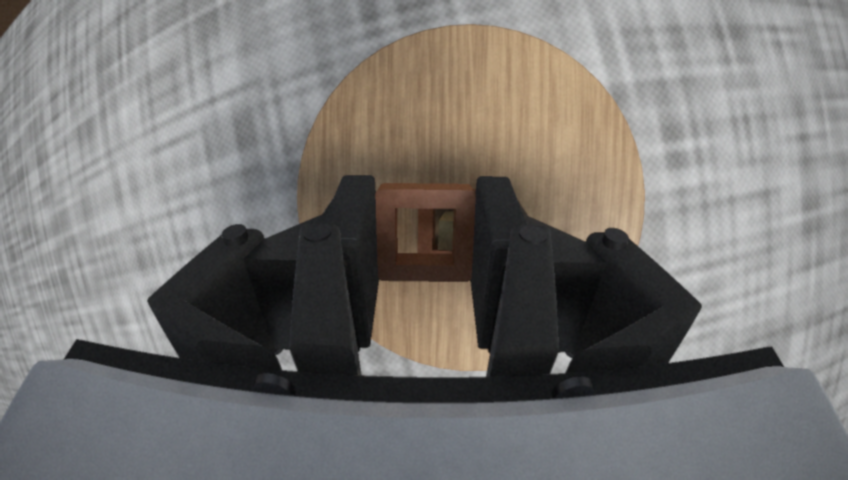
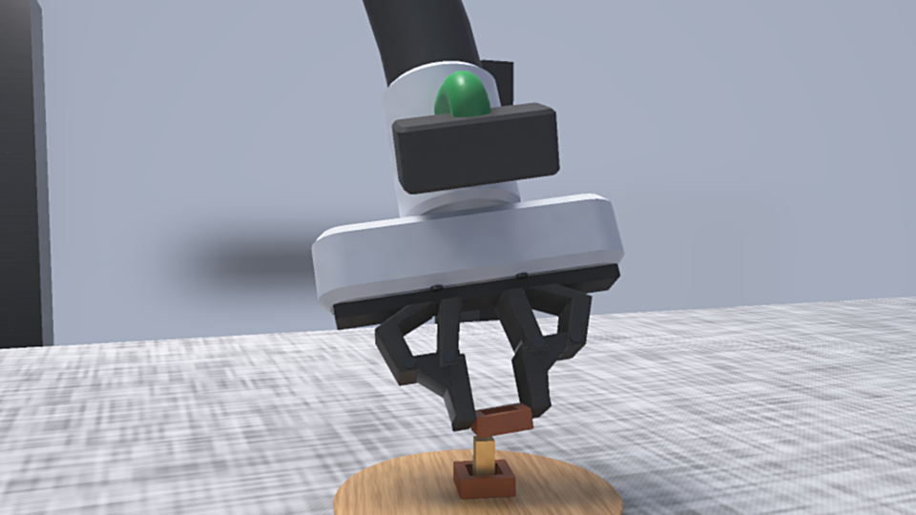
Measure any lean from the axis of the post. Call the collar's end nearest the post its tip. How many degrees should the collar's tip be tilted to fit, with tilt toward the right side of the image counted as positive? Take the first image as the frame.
7.4°
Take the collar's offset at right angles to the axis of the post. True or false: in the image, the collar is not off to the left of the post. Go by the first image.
False
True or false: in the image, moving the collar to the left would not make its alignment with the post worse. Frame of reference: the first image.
False
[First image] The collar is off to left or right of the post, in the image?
Left
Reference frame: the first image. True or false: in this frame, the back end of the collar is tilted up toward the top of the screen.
False
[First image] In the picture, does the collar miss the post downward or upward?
It misses upward in the picture.
